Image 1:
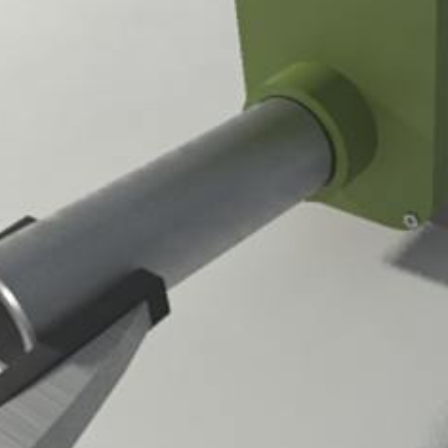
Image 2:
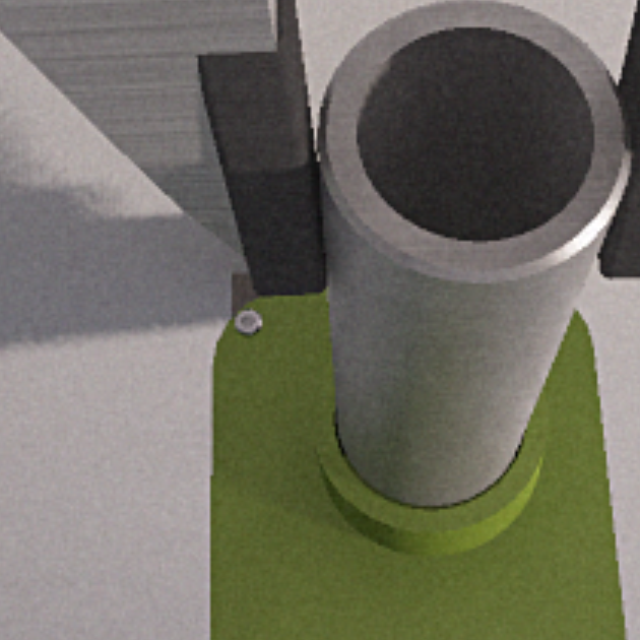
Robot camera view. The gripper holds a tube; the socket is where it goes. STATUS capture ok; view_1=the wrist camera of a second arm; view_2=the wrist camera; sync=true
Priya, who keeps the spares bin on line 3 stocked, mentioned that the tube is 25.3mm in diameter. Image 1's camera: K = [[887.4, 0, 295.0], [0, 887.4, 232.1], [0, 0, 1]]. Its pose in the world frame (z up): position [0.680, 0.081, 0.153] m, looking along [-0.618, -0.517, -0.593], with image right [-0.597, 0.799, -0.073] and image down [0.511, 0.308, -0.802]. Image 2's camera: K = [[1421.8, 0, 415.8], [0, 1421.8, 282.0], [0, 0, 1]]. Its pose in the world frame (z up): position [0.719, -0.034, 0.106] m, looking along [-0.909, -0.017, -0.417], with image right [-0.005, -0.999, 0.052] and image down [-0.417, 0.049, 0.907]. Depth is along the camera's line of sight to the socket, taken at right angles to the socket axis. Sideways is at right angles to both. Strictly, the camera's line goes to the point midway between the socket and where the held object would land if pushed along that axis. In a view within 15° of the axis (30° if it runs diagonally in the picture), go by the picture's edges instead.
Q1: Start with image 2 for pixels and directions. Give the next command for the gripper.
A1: Tilt the tube's back end 2° to the left and 4° further from the camera, pivoting on its tip. Then push it straight in.
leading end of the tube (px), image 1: [289, 146]
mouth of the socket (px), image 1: [292, 144]
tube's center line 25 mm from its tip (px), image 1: [219, 188]
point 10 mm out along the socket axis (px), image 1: [267, 163]
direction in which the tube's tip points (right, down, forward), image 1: [0.63, -0.44, 0.64]
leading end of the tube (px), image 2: [430, 413]
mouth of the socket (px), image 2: [430, 416]
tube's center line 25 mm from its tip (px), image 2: [439, 357]
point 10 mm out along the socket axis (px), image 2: [430, 390]
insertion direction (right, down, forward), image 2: [0.01, 0.42, 0.91]
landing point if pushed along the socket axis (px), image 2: [430, 416]
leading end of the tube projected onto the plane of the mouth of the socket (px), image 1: [292, 144]
